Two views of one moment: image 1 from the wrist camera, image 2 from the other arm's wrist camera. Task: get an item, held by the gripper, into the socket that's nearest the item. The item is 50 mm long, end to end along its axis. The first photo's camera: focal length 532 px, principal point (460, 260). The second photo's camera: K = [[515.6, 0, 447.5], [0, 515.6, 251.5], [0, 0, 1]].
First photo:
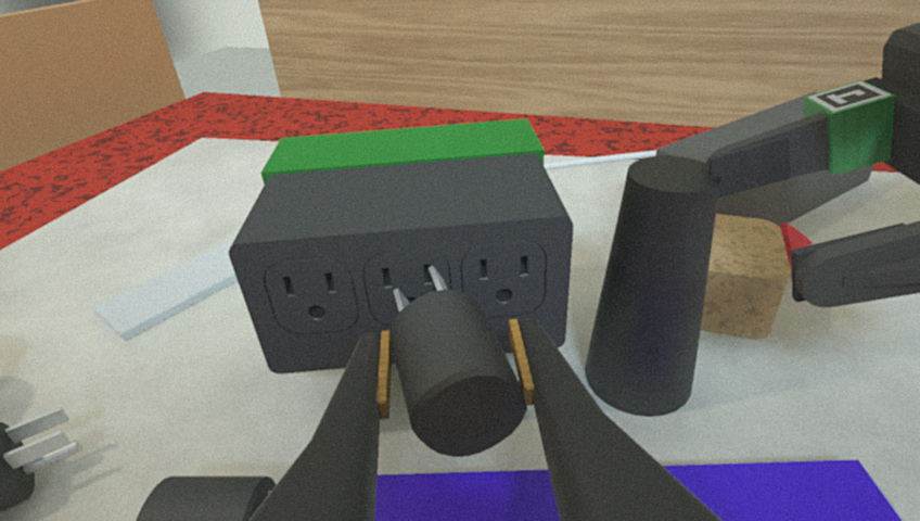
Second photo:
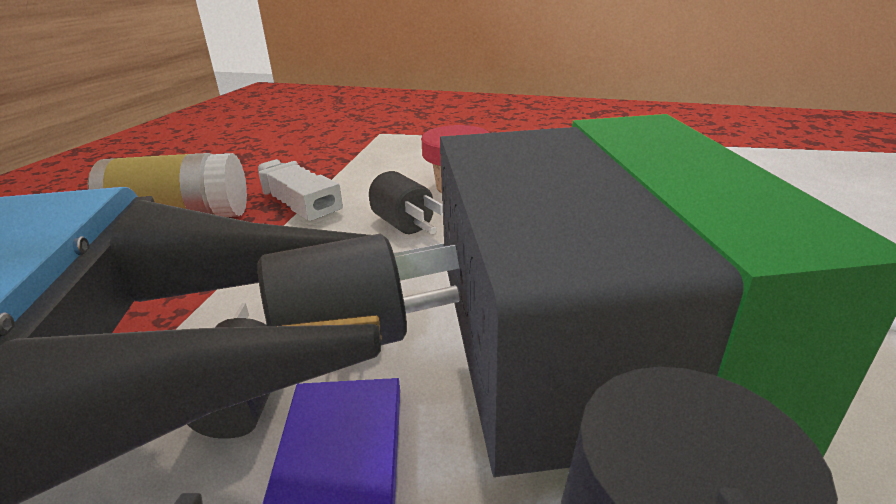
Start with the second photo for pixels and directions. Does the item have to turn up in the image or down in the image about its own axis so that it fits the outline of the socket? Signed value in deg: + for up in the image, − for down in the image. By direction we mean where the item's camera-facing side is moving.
-26

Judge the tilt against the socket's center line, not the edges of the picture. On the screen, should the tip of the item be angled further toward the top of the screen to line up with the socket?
No

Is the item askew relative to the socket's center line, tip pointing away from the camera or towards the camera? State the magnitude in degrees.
9° away

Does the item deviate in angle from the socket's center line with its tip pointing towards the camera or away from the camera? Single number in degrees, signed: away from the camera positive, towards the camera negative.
+9

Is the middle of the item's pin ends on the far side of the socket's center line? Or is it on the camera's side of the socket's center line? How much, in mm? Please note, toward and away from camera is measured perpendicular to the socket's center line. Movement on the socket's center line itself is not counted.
4 mm to the camera's side

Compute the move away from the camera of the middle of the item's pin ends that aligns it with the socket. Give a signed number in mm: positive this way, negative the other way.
+4
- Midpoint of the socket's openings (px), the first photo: (408, 289)
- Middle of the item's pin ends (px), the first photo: (426, 294)
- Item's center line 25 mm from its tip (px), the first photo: (446, 347)
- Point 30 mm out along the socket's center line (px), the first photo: (408, 356)
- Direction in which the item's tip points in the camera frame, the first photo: [-0.26, -0.53, 0.81]
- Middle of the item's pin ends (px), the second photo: (454, 273)
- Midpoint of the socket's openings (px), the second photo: (461, 260)
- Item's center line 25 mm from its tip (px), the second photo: (366, 291)
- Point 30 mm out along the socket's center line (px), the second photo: (356, 269)
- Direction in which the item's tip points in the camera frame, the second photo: [0.95, -0.19, 0.25]
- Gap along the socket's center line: 3 mm
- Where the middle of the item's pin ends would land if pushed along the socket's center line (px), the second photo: (463, 272)
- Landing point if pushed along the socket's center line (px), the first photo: (426, 289)

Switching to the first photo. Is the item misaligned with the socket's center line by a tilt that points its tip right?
No

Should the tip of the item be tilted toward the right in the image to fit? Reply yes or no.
yes

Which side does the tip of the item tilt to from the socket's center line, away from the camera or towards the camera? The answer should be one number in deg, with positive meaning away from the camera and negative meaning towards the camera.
+1
